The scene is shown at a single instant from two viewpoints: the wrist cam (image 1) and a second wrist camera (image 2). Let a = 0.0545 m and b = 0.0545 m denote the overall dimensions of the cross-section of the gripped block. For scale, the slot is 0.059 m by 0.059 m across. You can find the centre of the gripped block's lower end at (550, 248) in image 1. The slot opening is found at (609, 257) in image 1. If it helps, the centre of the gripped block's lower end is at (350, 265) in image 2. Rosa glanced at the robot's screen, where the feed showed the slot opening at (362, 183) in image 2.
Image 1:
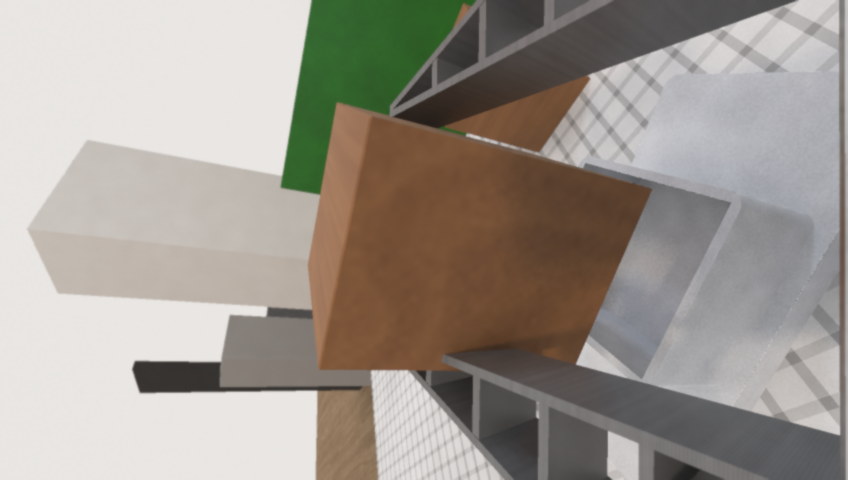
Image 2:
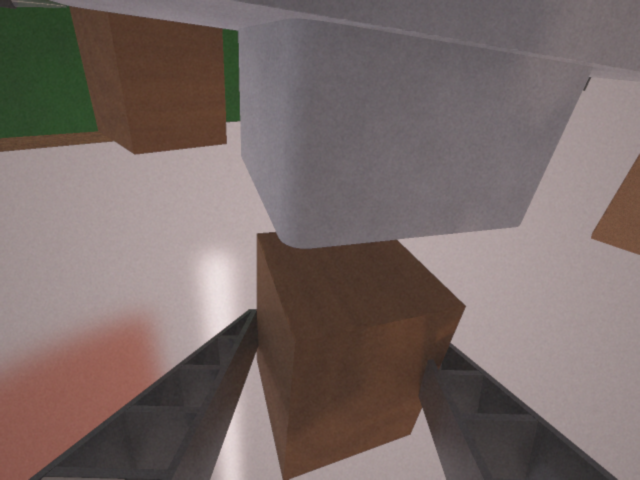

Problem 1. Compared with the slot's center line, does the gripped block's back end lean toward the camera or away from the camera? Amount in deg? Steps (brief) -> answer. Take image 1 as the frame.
If it were straight, the gripped block would be seen about 50° from end-on
It's seen about 50° from end-on
Its back end leans 50 - 50 = 0°
=> 0°
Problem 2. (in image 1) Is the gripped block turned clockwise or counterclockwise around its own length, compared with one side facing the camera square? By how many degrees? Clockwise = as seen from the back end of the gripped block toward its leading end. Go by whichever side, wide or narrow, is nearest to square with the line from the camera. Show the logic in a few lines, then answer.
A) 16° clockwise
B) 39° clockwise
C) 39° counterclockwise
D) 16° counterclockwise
Across its leading end, its midline runs from (523, 320) to (580, 167)
Square to the camera, that would run from (536, 329) to (563, 166)
So it's rolled about 16° clockwise
=> A
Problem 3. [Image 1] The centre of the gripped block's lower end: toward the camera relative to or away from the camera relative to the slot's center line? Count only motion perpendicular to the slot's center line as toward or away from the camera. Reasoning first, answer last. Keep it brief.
Image 1: leading end at (550, 248), slot at (609, 257)
Image 2: leading end at (350, 265), slot at (362, 183)
Let g be the gap along the axis, d the offset away from image 1's camera, and s the offset downward in image 1
s ≈ 0.1 mm
In image 1 it looks 17.9 mm out along the axis: 0.67 g + 0.74 d = 17.9
In image 2 it looks 27.9 mm out along the axis: 0.94 g - 0.32 d - 0.08 s = 27.9
Solving: g = 29.0 mm, d = -2.1 mm
=> Toward
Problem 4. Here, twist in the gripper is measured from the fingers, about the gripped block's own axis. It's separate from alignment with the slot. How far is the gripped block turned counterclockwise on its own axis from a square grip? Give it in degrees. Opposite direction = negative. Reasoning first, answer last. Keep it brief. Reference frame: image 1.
Across its leading end, its midline runs from (523, 320) to (580, 167)
Square in the fingers, that would run from (541, 331) to (558, 167)
So it's rolled about 22° clockwise
=> -22
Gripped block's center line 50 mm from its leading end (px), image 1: (408, 226)
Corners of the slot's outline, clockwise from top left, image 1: (585, 162), (731, 202), (641, 379), (536, 291)
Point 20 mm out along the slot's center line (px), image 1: (567, 250)
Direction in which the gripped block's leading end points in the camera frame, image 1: [0.92, 0.13, 0.37]
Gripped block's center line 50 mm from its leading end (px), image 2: (332, 361)
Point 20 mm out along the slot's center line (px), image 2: (352, 239)
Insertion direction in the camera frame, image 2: [0.11, -0.87, -0.49]
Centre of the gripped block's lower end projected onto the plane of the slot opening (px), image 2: (364, 185)
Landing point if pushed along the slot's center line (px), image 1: (614, 258)
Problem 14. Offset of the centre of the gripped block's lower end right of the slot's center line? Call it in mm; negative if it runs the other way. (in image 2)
0.6
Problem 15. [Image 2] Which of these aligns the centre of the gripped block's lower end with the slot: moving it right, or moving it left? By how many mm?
Left, 0.6 mm
